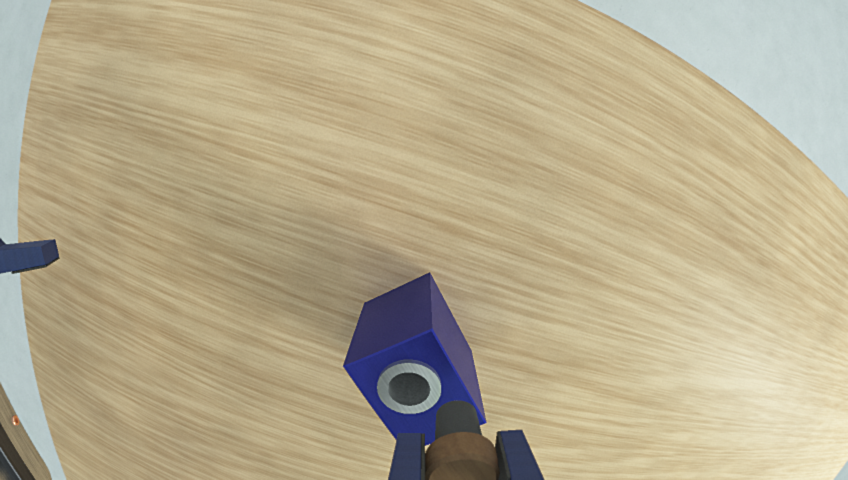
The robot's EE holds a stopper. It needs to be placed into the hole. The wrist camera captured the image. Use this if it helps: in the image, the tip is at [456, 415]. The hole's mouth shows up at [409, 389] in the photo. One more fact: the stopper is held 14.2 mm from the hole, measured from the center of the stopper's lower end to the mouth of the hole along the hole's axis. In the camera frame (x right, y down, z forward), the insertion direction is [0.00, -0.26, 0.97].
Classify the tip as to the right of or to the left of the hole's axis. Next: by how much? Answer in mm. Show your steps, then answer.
Tip at [456, 415], hole at [409, 389]
Gap along the axis ≈ 14.2 mm
Pushed straight in, it lands at [453, 386]
Its miss has a component of 44.2 px to the right
Scale that way ≈ 3.24 px/mm
Offset = 44.2 / 3.24 = 13.6 mm
=> Right, 13.6 mm
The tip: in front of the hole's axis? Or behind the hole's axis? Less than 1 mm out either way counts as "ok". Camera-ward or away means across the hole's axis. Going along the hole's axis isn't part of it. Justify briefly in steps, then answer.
Tip at [456, 415], hole at [409, 389]
Gap along the axis ≈ 14.2 mm
Pushed straight in, it lands at [453, 386]
Its miss has a component of 1.6 px toward the viewer
Scale that way ≈ 2.56 px/mm
Offset = 1.6 / 2.56 = 0.6 mm
=> ok
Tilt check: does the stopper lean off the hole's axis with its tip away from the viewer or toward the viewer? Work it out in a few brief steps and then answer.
If it were straight, the stopper would be seen about 40° from end-on
It's seen about 42° from end-on
Its rear end leans 42 - 40 = 2° away from the viewer, so its tip points toward the viewer
=> Toward
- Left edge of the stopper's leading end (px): [436, 416]
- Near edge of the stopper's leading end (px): [456, 400]
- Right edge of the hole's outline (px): [430, 389]
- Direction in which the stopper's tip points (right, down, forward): [0.00, -0.29, 0.96]
